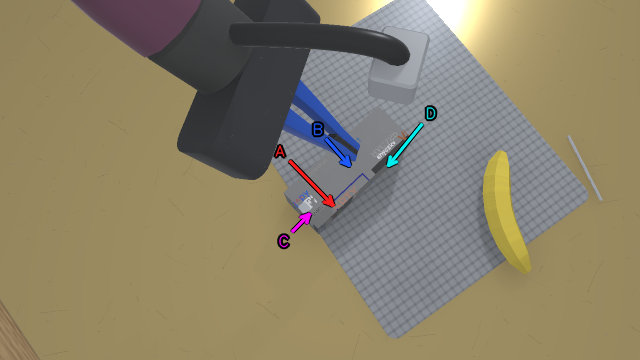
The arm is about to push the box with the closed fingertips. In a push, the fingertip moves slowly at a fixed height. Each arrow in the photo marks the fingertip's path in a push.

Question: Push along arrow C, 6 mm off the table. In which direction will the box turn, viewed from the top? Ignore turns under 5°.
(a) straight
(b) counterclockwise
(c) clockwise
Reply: a
